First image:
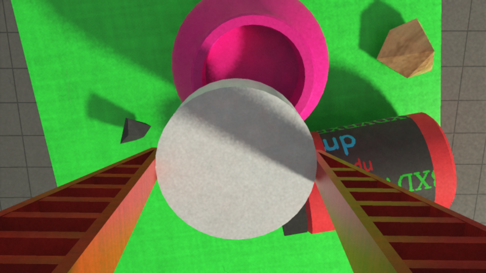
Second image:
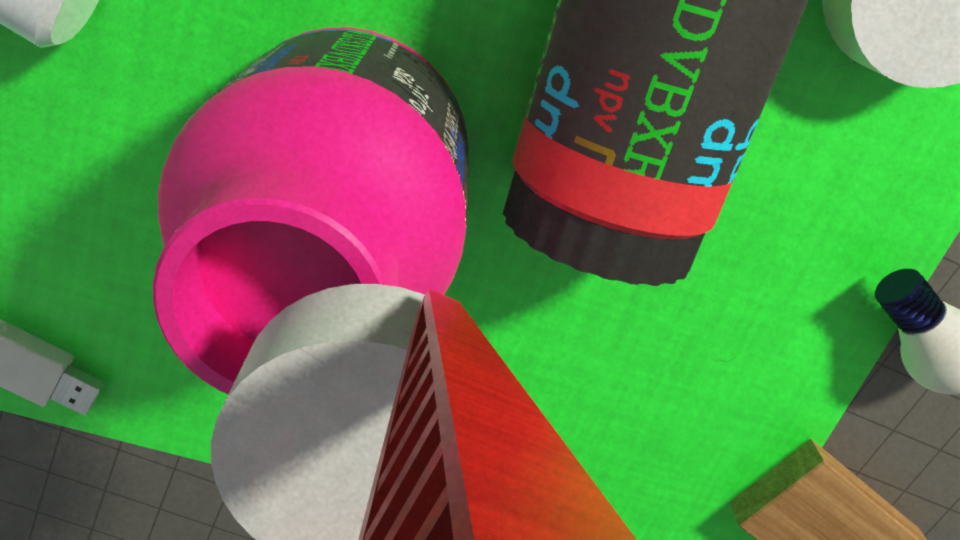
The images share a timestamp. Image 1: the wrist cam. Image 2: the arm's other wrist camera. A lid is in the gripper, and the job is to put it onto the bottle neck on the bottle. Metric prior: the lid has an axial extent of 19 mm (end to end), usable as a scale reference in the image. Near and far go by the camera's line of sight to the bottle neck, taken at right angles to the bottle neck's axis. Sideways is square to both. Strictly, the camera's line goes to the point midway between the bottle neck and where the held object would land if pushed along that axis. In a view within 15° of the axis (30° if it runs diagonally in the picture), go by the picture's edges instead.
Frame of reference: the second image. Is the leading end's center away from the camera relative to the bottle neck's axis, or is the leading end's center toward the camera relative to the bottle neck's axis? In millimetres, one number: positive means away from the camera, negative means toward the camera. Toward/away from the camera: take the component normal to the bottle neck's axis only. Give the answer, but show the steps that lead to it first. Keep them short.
Leading end at [374, 400], bottle neck at [271, 311]
Gap along the axis ≈ 6.0 mm
Pushed straight on, it lands at [378, 381]
Its miss has a component of 35.9 px away from the camera
Scale that way ≈ 4.74 px/mm
Offset = 35.9 / 4.74 = 7.6 mm
=> 7.6
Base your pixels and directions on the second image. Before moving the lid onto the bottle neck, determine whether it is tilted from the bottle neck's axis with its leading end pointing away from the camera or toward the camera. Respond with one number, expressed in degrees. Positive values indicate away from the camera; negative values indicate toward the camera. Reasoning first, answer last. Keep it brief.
If it were straight, the lid would be seen about 35° from end-on
It's seen about 35° from end-on
Its back end leans 35 - 35 = 0°
=> 0
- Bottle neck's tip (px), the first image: [253, 77]
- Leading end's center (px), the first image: [236, 148]
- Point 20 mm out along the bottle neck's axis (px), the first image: [256, 86]
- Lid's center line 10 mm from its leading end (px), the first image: [236, 157]
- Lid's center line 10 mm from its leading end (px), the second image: [367, 435]
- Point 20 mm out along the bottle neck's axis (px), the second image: [241, 373]
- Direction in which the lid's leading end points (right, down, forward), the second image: [0.00, -0.43, 0.90]
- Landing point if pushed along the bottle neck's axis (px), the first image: [236, 143]
